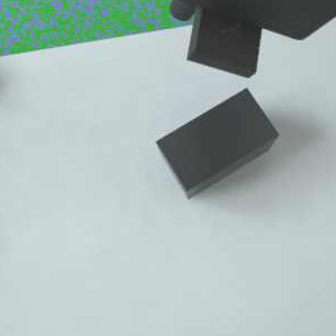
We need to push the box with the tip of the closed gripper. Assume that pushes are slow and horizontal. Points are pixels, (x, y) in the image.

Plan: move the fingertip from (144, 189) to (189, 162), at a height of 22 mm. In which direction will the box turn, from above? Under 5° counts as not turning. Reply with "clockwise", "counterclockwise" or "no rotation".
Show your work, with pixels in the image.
In the image, it goes mostly right.
The center of mass is at (216, 146).
The push's line passes through the center of mass.
Pushing right, through the center of mass, slides it with almost no turn.
Answer: no rotation
